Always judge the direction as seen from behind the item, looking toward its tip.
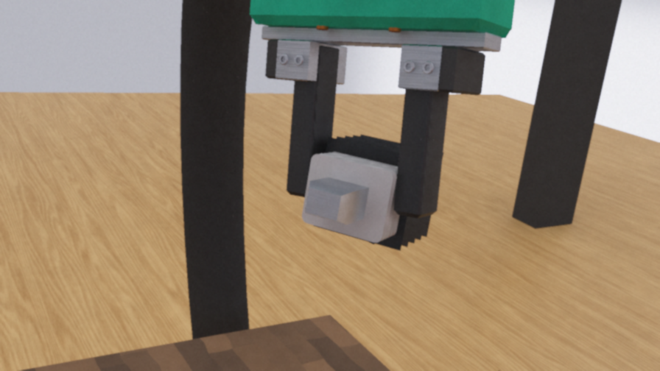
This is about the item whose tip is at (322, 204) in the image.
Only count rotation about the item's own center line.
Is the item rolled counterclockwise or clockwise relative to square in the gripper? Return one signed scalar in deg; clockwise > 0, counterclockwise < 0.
-5.8
